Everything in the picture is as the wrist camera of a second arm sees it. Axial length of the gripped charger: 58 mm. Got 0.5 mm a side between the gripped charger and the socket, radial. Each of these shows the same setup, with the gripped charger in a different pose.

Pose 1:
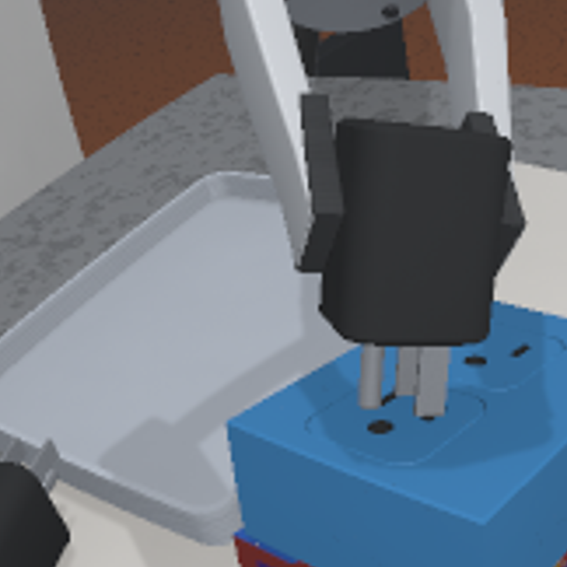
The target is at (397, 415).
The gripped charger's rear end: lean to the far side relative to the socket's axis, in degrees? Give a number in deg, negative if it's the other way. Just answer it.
9

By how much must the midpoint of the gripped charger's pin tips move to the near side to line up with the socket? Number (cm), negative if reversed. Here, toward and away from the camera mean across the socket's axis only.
-0.28
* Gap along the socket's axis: 0.39 cm

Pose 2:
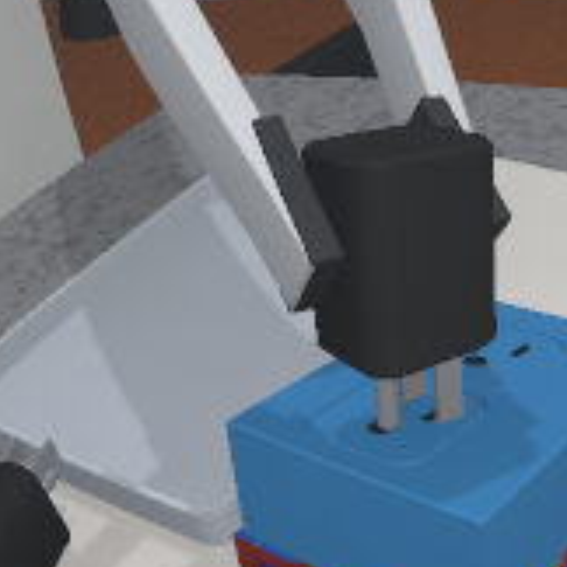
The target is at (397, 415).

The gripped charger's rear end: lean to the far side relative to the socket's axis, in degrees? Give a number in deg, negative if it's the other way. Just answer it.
1

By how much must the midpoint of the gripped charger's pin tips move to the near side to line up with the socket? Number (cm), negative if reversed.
-0.46
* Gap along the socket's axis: 0.22 cm

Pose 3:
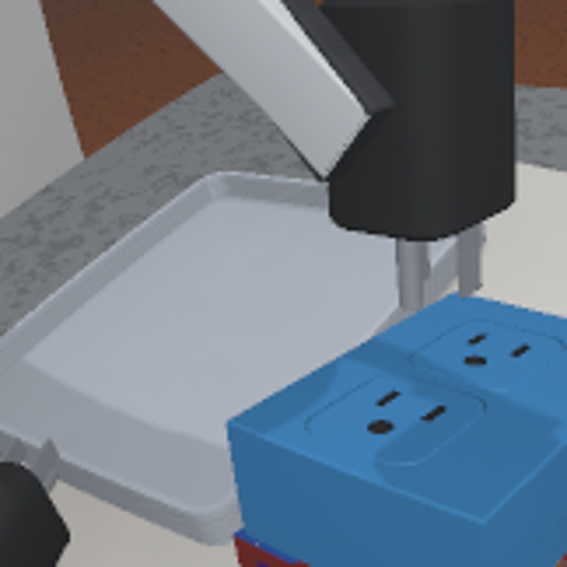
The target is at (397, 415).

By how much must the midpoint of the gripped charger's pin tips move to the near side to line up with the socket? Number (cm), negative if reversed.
-0.58
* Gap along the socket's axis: 2.97 cm

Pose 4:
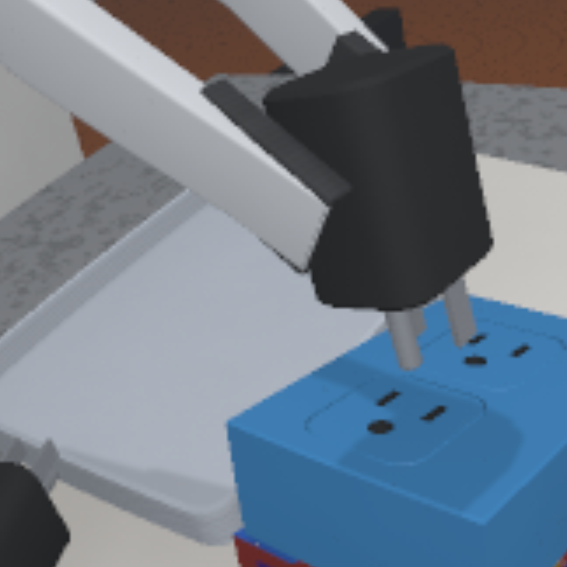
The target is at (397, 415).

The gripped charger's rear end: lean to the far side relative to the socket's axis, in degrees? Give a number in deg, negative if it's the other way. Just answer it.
-1

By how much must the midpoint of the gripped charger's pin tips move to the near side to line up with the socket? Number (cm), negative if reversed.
-0.59
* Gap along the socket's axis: 1.79 cm

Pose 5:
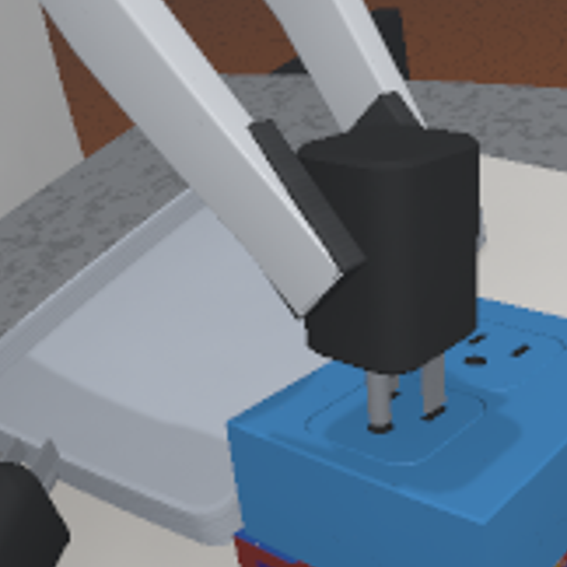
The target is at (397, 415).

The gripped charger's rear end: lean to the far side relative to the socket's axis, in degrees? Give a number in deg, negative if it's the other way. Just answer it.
0

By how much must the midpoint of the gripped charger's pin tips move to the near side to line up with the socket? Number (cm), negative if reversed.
0.01
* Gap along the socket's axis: 0.13 cm

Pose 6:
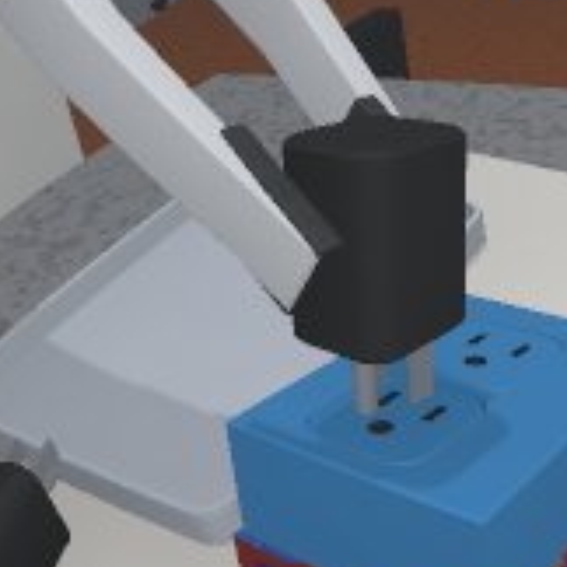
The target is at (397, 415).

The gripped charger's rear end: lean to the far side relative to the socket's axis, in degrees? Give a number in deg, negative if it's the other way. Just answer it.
0

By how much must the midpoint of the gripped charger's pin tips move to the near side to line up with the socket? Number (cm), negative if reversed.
0.22
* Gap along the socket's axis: 0.27 cm

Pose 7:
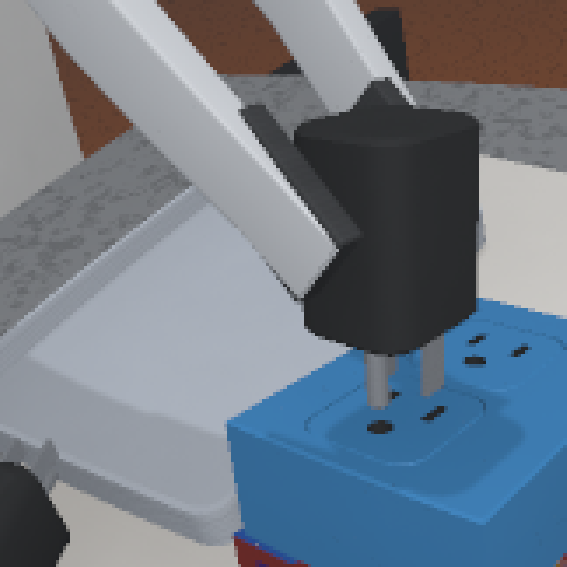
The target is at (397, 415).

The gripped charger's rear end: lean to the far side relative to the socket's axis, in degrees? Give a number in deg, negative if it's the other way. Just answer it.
0

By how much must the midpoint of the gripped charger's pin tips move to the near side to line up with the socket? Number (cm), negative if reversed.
0.00
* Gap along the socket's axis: 0.55 cm

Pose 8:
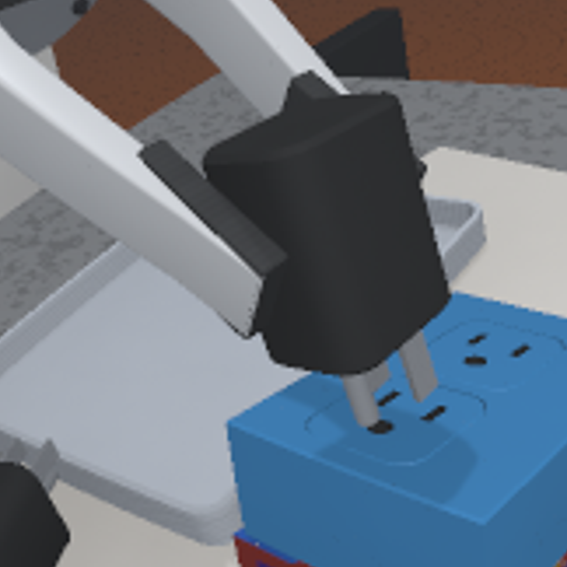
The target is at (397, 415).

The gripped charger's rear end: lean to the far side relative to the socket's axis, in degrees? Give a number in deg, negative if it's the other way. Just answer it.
-2

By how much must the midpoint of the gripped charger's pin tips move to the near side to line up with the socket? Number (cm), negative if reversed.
-1.32
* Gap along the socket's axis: 1.01 cm
